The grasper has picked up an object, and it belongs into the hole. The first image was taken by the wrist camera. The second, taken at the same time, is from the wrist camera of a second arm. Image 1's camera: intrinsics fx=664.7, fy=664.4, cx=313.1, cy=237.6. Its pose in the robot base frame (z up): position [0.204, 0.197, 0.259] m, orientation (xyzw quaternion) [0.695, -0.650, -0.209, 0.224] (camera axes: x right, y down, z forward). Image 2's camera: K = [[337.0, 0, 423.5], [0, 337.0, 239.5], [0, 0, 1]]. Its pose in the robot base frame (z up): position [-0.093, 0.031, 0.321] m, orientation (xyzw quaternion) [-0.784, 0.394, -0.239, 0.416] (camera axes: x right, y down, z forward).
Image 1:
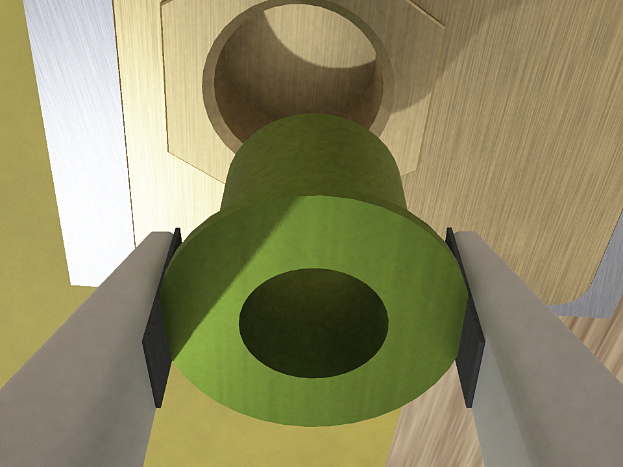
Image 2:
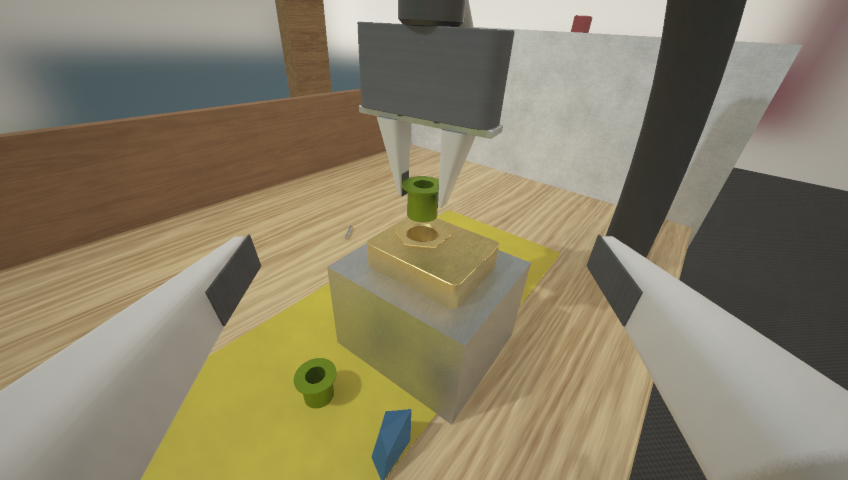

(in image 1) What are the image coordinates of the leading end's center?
[313, 194]

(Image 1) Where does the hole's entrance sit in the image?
[298, 94]

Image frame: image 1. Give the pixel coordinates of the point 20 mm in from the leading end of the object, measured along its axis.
[313, 268]

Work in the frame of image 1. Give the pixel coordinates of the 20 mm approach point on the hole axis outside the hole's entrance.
[296, 143]

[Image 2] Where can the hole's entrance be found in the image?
[422, 232]

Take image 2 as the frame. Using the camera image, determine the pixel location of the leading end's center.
[422, 214]

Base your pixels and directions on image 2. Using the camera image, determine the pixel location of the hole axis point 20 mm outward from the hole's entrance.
[423, 215]

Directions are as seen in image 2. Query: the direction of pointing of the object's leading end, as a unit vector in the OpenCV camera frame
[-0.05, 0.84, 0.54]

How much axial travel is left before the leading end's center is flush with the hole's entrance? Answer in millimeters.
24.3 mm

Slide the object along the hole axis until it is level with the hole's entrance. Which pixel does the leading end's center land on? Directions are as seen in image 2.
[421, 236]

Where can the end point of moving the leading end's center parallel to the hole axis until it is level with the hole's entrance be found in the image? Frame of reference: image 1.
[313, 128]

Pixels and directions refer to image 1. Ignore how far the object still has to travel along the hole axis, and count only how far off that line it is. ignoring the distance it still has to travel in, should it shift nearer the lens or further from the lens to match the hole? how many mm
nearer the lens, 7.2 mm

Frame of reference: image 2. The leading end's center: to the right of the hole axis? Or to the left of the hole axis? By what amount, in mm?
1.2 mm left

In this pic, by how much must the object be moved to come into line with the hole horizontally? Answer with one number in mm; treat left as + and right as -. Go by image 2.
-1.2 mm
